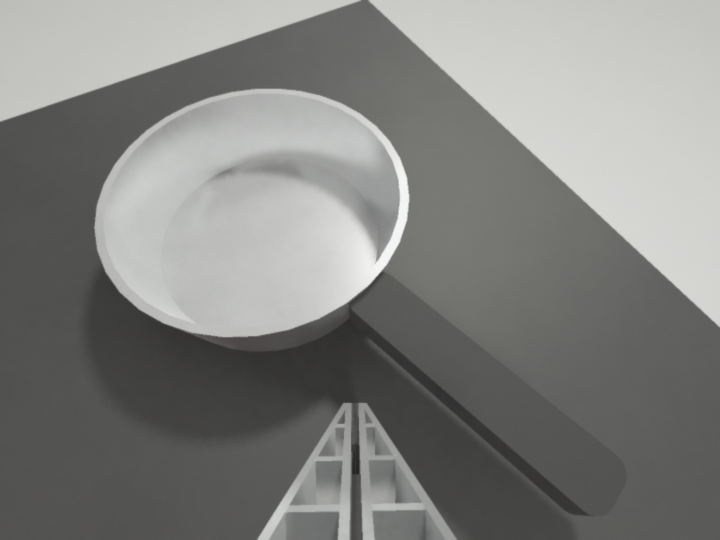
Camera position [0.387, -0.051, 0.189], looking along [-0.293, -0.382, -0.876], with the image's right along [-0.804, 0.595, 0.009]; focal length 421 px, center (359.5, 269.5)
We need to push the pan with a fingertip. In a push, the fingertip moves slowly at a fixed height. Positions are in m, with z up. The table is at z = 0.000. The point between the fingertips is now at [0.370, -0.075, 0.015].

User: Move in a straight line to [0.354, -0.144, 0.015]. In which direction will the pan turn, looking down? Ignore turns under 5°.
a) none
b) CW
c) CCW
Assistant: a
